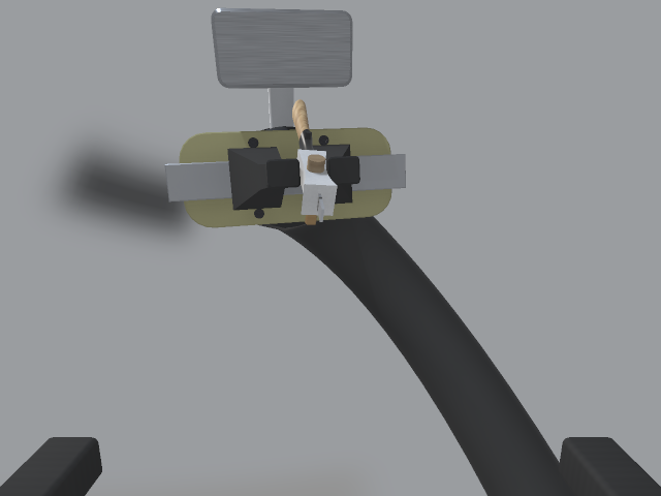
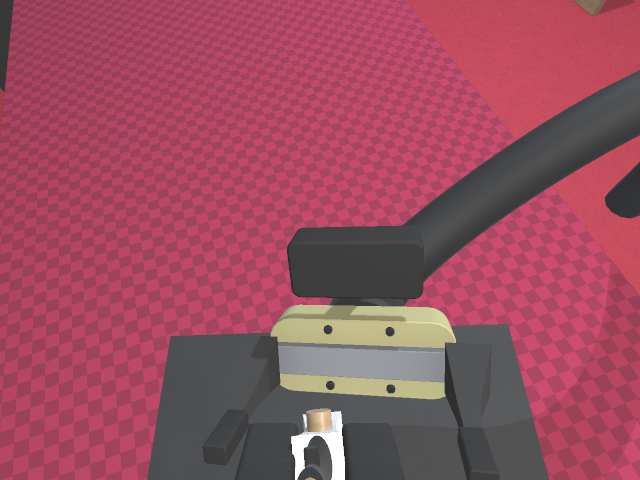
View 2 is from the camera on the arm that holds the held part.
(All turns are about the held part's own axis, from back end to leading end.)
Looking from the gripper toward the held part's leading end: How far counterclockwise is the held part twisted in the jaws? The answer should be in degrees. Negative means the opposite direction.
5
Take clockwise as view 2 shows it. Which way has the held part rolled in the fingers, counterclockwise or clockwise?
Counterclockwise
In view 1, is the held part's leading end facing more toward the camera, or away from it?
Toward
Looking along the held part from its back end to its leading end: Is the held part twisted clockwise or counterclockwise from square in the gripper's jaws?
Counterclockwise
